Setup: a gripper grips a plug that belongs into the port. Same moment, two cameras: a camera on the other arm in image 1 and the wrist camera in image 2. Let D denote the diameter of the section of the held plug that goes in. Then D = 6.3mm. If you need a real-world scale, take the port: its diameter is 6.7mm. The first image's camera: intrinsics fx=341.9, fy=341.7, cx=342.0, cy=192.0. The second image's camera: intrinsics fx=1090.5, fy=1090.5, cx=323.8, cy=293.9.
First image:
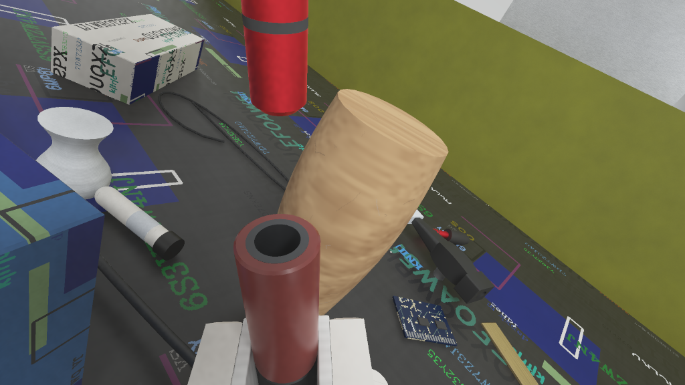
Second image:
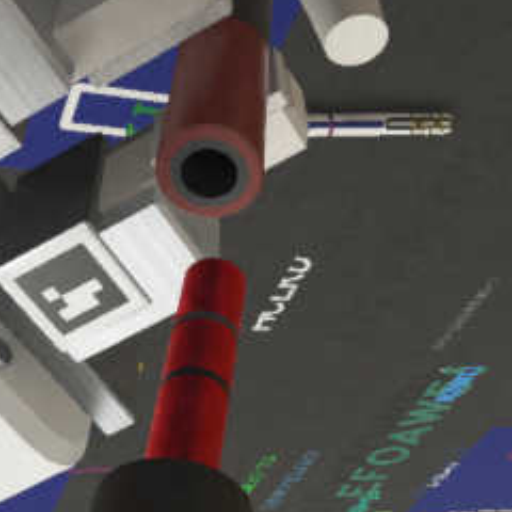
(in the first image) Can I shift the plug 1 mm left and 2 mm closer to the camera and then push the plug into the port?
Not yet. Tilt the plug's tail end 5° farther from the camera, pivoting on its tip. Then make that move, and slide it straight in.
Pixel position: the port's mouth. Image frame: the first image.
[277, 239]
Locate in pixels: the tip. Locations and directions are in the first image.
[279, 106]
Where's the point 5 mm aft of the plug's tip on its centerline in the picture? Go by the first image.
[277, 64]
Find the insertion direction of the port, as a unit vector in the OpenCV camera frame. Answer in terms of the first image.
[-0.06, 0.80, 0.59]
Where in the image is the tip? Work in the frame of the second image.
[216, 276]
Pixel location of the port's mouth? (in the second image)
[209, 173]
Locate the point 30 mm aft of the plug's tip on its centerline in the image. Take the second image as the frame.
[173, 511]
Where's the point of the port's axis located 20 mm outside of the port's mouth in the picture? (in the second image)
[196, 274]
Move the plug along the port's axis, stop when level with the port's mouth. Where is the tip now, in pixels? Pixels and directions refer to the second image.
[226, 175]
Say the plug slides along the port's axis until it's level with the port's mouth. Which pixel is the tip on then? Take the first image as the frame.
[286, 231]
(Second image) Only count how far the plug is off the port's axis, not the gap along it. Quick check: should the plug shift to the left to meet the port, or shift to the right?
It should shift to the left.
